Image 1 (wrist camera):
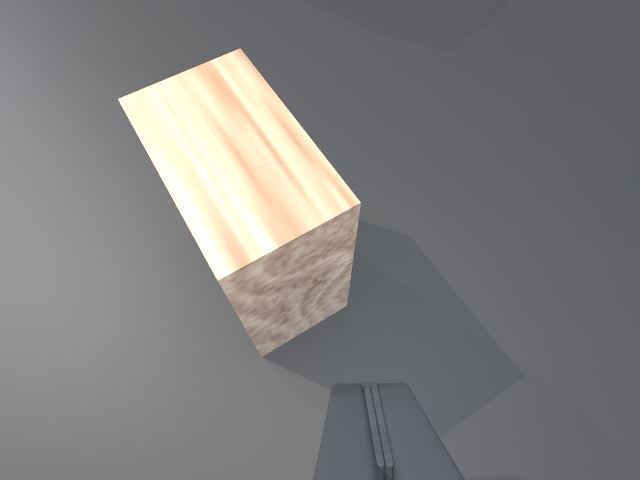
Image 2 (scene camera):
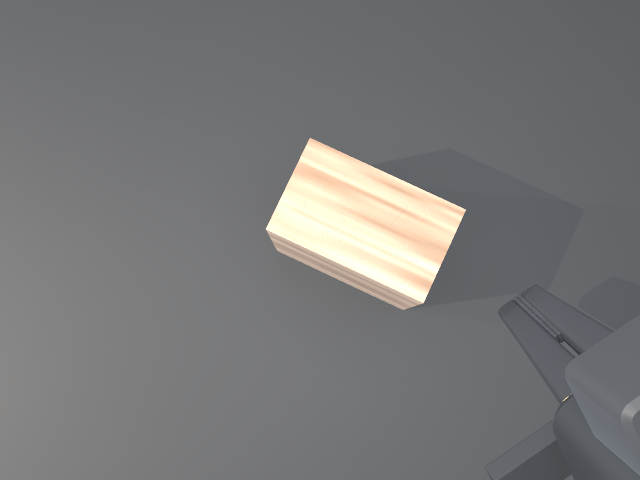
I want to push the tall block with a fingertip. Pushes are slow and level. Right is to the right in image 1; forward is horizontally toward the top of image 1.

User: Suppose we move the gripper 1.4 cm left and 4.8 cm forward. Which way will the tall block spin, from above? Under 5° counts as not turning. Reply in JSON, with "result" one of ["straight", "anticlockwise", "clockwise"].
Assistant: {"result": "anticlockwise"}

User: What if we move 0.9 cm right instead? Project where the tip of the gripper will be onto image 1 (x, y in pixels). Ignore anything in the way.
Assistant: [410, 391]

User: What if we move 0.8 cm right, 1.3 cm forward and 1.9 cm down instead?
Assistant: [390, 353]

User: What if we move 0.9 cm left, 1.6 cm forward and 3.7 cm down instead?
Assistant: [325, 356]

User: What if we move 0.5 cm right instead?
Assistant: [391, 391]

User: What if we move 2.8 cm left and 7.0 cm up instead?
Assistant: [94, 256]

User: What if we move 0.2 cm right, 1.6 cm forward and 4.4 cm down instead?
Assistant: [360, 361]

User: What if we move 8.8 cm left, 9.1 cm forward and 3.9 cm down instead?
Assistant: [126, 165]
